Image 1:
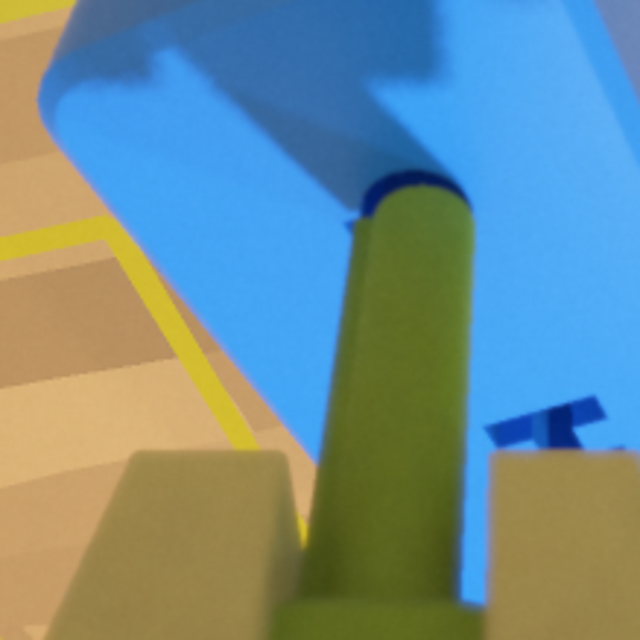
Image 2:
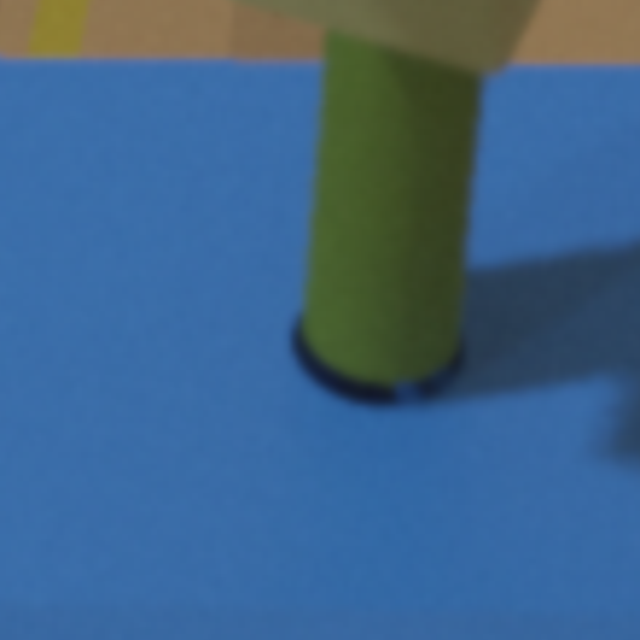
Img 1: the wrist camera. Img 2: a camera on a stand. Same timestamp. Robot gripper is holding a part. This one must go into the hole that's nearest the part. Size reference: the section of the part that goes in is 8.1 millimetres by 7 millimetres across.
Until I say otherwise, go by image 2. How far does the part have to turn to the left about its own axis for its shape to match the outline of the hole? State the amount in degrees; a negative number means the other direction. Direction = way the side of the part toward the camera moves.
-23
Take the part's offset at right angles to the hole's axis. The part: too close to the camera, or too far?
Too close
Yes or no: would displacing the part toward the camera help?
No
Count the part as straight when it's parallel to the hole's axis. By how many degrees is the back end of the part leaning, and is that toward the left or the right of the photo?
2°, toward the right.
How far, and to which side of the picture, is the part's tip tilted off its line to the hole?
2° to the left
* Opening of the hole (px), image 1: (416, 214)
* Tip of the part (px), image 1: (424, 227)
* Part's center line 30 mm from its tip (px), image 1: (391, 598)
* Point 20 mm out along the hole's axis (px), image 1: (398, 439)
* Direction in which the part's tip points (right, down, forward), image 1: [0.01, -0.64, 0.77]
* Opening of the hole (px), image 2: (378, 343)
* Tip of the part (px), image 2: (380, 324)
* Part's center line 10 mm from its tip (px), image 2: (396, 149)
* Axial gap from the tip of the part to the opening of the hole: 1.7 mm
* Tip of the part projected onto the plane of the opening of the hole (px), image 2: (379, 355)
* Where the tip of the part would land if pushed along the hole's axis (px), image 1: (425, 211)
